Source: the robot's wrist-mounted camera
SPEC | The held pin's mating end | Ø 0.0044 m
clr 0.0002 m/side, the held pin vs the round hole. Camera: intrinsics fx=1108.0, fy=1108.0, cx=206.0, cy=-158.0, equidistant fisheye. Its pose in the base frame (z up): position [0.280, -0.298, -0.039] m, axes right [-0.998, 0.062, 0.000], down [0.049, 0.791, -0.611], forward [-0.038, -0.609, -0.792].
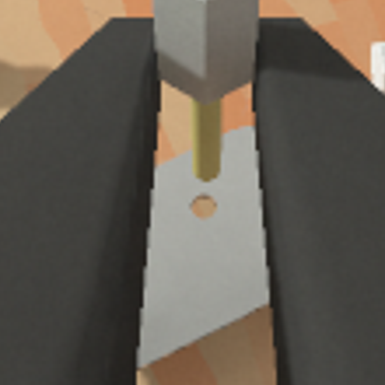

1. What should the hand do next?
Move the held pin 4.3 mm away from the camera. Then push it straight in.
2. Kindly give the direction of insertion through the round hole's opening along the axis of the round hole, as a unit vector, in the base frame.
[0.00, 0.00, -1.00]
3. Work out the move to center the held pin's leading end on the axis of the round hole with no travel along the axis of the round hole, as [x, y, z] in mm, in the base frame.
[0.2, -4.3, 0.0]
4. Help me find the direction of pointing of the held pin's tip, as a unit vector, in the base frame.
[0.00, 0.00, -1.00]
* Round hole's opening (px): [203, 206]
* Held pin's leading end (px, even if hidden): [206, 169]
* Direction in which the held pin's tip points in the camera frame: [0.00, 0.61, 0.79]
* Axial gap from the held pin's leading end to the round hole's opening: 30.7 mm
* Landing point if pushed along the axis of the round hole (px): [206, 228]
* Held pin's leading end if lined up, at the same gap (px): [203, 143]
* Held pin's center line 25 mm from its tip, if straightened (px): [206, 104]
